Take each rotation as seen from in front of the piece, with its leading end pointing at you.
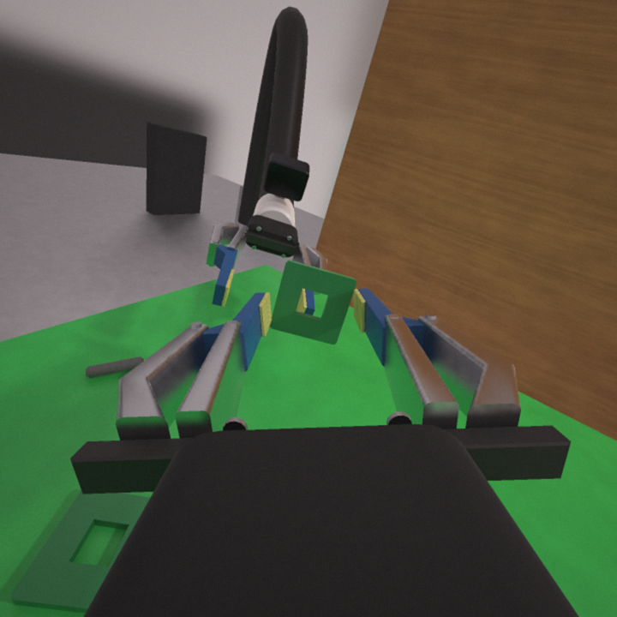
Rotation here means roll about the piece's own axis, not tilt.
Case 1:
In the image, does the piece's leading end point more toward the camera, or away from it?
Away

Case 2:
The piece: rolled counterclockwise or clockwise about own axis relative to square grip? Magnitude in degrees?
Counterclockwise, 18°

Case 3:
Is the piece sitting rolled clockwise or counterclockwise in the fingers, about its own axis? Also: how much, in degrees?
Counterclockwise, 18°
